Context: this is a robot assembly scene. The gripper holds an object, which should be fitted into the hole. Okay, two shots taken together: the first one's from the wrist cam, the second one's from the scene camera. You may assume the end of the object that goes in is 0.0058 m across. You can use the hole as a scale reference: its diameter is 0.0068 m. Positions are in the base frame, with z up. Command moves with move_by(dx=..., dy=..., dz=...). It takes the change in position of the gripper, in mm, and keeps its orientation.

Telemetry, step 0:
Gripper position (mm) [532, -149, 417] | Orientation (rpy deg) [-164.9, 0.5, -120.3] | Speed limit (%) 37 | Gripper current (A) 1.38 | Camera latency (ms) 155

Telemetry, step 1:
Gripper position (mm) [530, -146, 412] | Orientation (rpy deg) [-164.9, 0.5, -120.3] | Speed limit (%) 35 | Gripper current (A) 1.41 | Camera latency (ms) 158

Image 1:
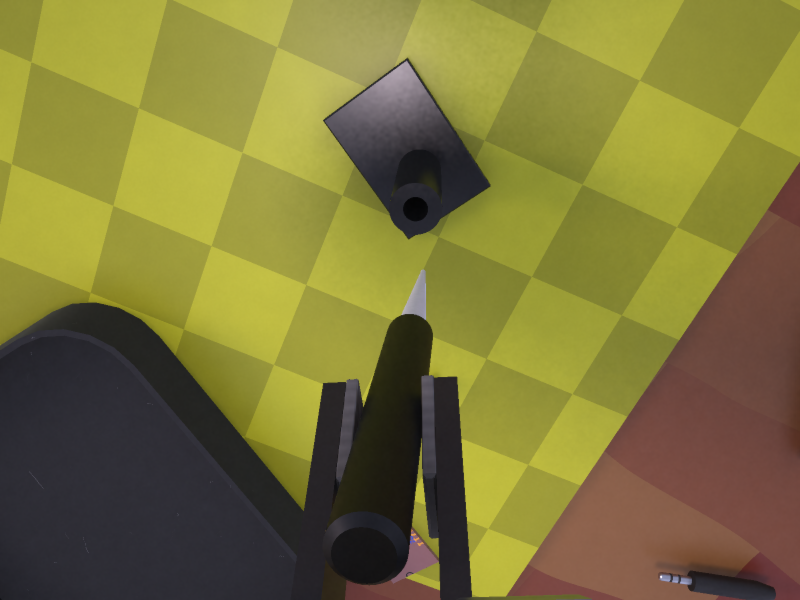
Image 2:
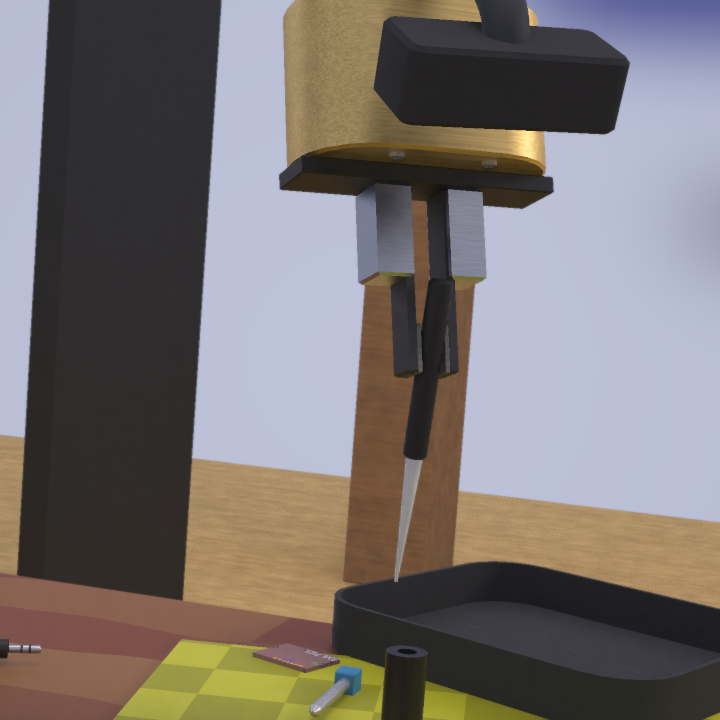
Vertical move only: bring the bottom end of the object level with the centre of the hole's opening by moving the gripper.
move_by(dx=0, dy=0, dz=-22)
